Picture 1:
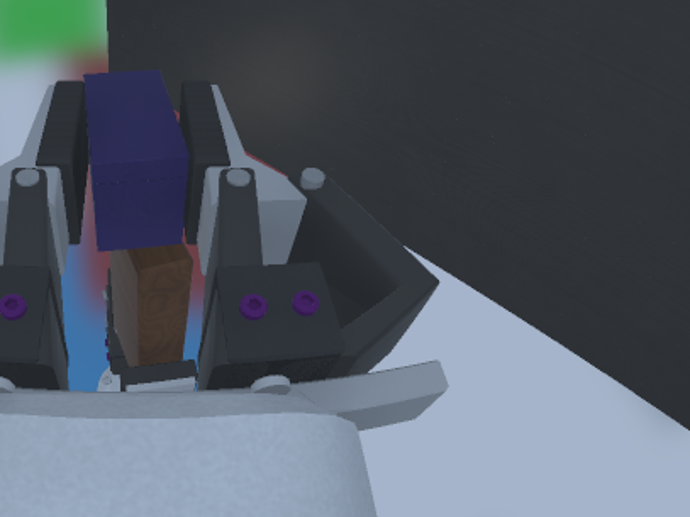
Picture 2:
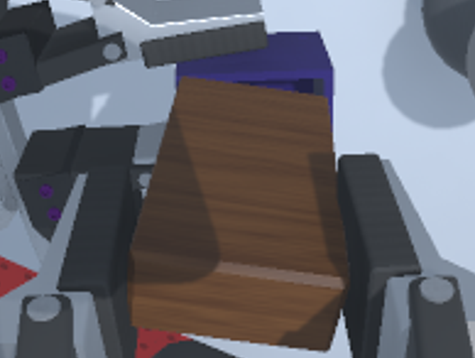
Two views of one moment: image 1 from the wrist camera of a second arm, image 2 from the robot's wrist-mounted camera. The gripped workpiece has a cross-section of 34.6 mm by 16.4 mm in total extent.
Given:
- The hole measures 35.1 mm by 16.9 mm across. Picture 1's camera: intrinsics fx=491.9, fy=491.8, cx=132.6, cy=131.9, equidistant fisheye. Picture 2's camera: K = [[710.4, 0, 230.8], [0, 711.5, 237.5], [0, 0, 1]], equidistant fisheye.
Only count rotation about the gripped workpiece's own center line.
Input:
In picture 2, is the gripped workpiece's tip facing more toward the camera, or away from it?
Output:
Away
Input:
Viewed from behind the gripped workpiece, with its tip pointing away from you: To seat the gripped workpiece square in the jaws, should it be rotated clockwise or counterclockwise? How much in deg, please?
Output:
9.8° counterclockwise
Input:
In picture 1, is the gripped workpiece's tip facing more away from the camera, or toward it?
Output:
Toward
